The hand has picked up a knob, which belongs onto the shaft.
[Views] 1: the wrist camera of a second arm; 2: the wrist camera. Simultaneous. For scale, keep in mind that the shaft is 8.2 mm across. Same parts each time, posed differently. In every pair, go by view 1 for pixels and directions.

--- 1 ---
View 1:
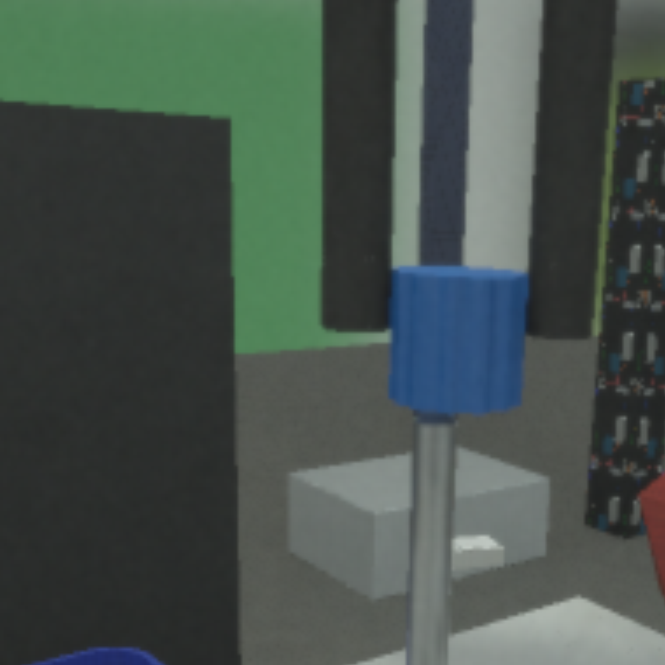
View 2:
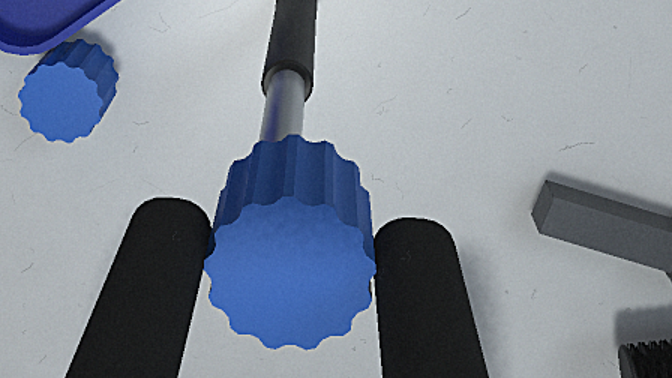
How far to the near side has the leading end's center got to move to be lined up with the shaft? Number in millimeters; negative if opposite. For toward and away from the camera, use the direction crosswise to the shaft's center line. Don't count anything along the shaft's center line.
+1.7
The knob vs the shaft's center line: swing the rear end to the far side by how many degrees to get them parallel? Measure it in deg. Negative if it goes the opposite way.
0
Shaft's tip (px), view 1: [435, 412]
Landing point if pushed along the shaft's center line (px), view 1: [454, 411]

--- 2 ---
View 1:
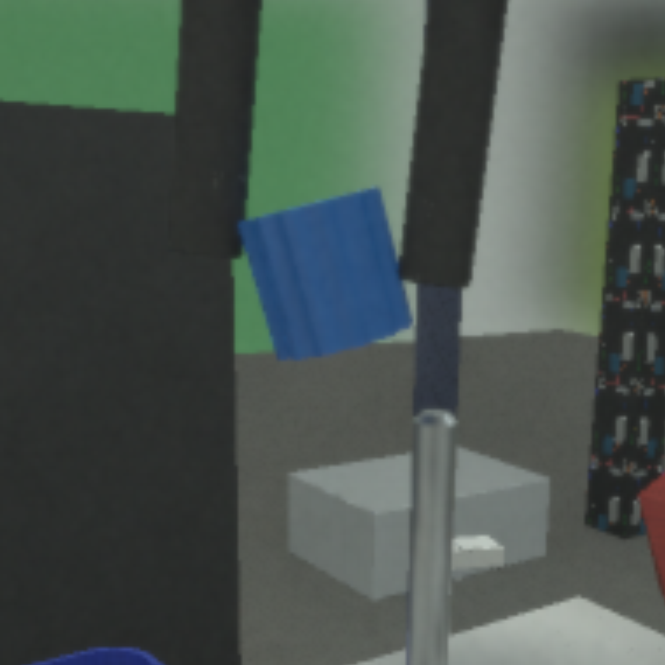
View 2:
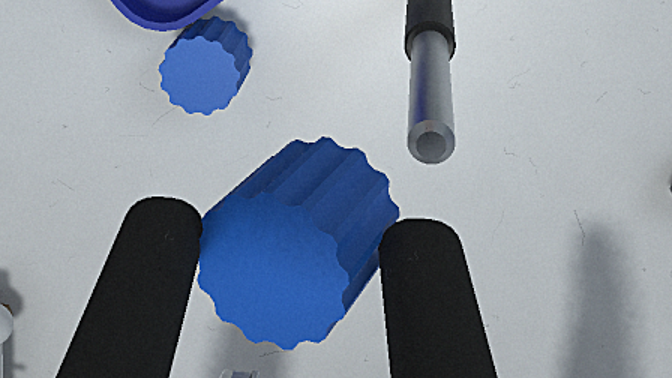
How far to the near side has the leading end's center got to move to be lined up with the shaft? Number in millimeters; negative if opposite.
-6.5
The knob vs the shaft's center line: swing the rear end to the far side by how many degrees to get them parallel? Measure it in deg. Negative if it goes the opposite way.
0
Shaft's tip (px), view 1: [435, 412]
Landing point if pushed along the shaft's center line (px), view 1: [344, 418]

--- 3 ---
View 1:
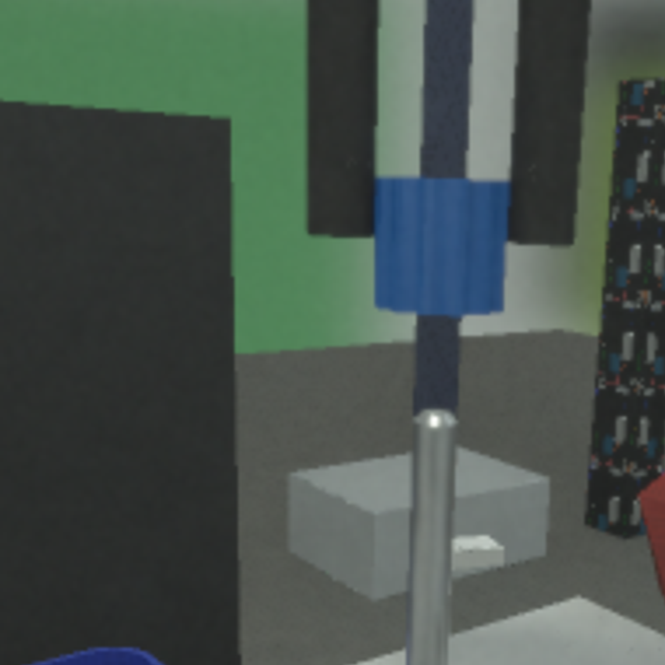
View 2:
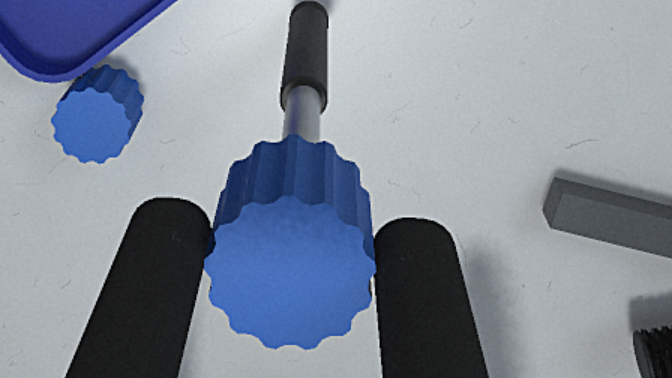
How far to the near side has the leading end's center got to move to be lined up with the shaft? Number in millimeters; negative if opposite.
+9.4
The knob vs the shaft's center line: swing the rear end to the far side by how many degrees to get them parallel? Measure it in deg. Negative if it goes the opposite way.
0
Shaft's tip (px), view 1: [435, 412]
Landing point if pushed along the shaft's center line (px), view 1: [435, 402]
